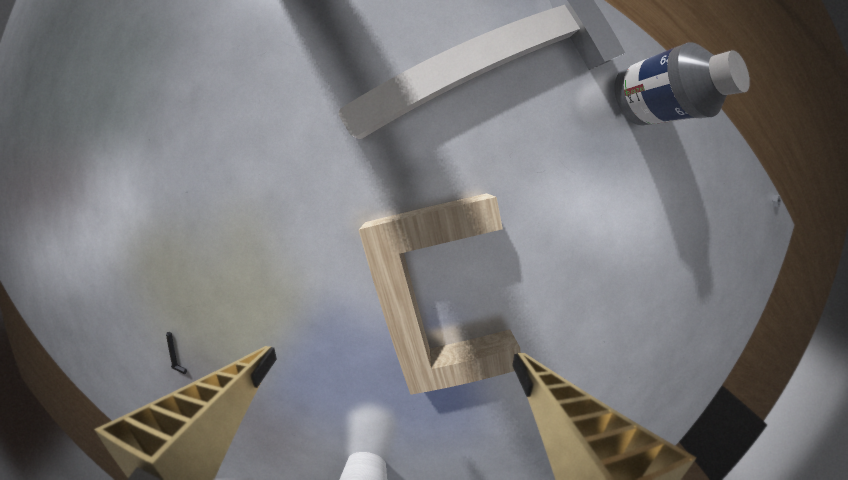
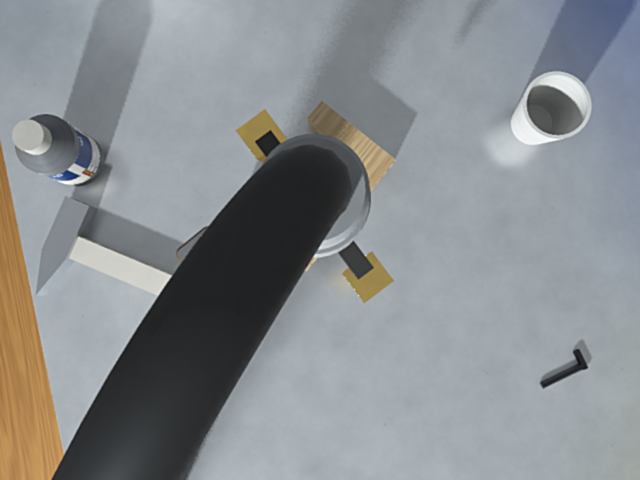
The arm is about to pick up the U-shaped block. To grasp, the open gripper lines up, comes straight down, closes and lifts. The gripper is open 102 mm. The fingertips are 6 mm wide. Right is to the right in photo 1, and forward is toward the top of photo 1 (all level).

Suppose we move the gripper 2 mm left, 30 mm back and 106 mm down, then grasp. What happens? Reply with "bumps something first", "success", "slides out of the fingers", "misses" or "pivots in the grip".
success

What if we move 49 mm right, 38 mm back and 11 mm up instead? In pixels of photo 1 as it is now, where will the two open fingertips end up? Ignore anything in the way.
(389, 439) and (598, 420)

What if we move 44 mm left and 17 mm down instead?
(216, 326) and (408, 342)

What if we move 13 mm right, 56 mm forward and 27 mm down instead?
(309, 214) and (535, 217)

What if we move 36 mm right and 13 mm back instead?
(358, 384) and (580, 374)
